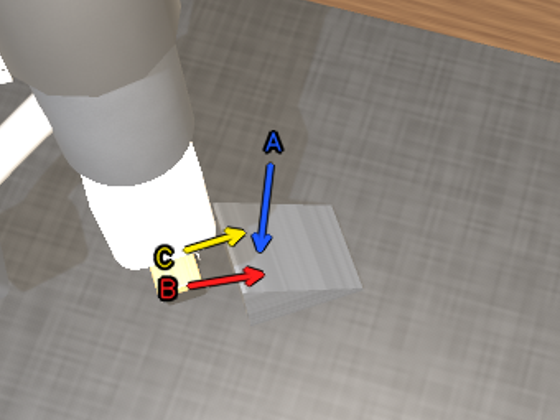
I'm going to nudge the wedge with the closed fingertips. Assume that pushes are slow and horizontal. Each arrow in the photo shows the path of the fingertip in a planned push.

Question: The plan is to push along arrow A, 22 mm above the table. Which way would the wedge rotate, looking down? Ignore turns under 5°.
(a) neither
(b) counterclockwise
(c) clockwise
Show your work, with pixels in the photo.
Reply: The push goes from (270, 165) to (260, 249).
In the photo, it goes mostly down.
The center of mass is at (274, 259). Projected to the push's height, it's at (273, 253).
The push's line passes left of the center of mass.
Pushing down, left of the center of mass, turns it counterclockwise.
Answer: b
